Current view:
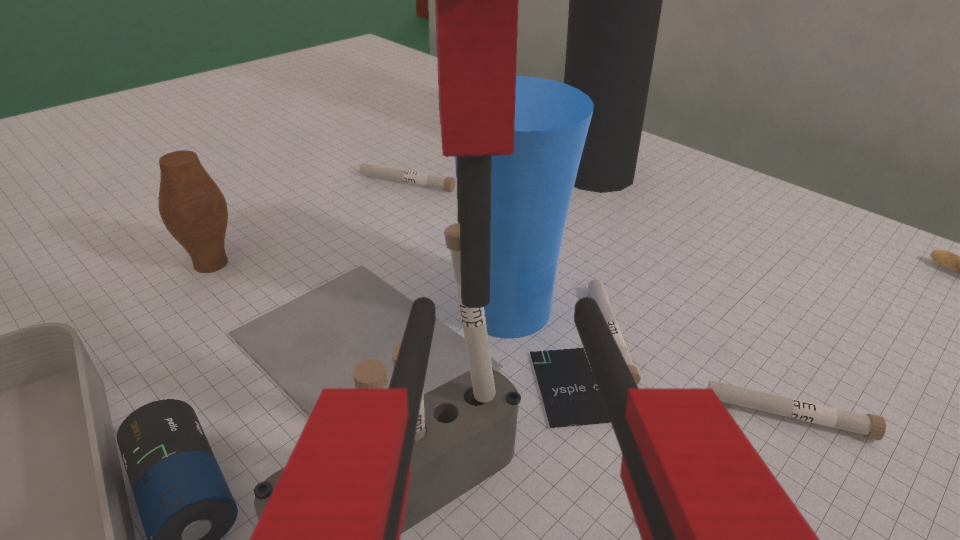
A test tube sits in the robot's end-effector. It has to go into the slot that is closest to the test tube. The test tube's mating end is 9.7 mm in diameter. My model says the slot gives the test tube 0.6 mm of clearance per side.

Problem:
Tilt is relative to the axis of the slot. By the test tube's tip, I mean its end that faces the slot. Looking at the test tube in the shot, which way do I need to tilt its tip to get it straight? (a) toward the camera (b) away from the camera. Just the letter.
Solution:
b

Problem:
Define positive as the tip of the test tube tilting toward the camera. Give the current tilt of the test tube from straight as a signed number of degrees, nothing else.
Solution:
7

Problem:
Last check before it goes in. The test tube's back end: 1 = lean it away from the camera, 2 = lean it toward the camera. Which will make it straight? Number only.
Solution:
2

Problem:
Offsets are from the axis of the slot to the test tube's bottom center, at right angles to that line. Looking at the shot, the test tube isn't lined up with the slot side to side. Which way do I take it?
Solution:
Left

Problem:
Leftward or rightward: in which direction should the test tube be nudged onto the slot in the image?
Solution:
Leftward

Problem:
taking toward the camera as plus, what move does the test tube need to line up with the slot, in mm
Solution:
-1 mm

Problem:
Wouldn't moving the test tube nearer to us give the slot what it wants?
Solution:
No

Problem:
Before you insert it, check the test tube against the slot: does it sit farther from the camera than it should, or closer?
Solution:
Closer

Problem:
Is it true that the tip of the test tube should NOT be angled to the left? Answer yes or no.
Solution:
no

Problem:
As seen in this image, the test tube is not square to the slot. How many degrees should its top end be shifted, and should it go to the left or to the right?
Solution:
8 degrees, to the right
